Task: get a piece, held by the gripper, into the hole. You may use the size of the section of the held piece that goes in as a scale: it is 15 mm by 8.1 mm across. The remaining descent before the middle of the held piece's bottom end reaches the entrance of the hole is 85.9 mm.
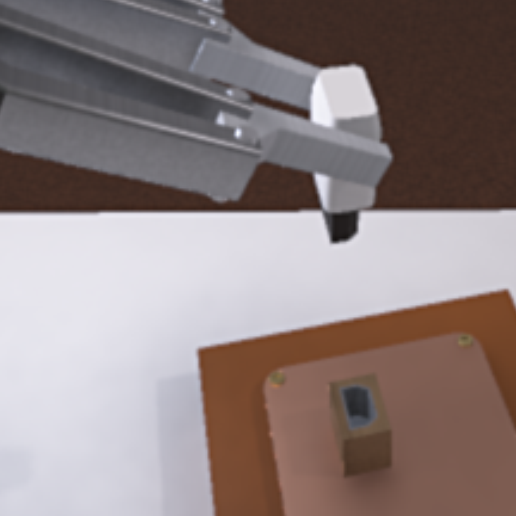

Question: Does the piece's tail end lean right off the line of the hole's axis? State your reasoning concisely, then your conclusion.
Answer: Leading end at (339, 221)
30 mm back along its center line: (343, 147)
If it were straight, that would be at (335, 136)
The difference has a component of 8.3 px right
At about 3.92 px/mm, that's 8.3 / 3.92 = 2.1 mm
Its tail end leans asin(2.1 / 30) = 4° that way, so its leading end points left
=> yes
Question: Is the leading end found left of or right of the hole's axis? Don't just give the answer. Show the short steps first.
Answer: Leading end at (339, 221), hole at (359, 405)
Gap along the axis ≈ 85.9 mm
Pushed straight in, it lands at (348, 407)
Its miss has a component of 11.3 px left
Scale that way ≈ 2.97 px/mm
Offset = 11.3 / 2.97 = 3.8 mm
=> left
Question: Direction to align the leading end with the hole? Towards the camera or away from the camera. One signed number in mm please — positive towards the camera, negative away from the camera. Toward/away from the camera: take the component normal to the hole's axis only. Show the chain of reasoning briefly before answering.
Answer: Leading end at (339, 221), hole at (359, 405)
Gap along the axis ≈ 85.9 mm
Pushed straight in, it lands at (348, 407)
Its miss has a component of 1.1 px towards the camera
Scale that way ≈ 2.51 px/mm
Offset = 1.1 / 2.51 = 0.4 mm
=> -0.4
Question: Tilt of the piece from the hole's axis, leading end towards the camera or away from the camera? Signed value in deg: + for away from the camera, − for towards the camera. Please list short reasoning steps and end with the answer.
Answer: If it were straight, the piece would be seen about 47° from end-on
It's seen about 39° from end-on
Its tail end leans 47 - 39 = 8° towards the camera, so its leading end points away from the camera
=> 8
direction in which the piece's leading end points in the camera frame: [-0.09, 0.69, 0.72]
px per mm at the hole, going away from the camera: 2.5
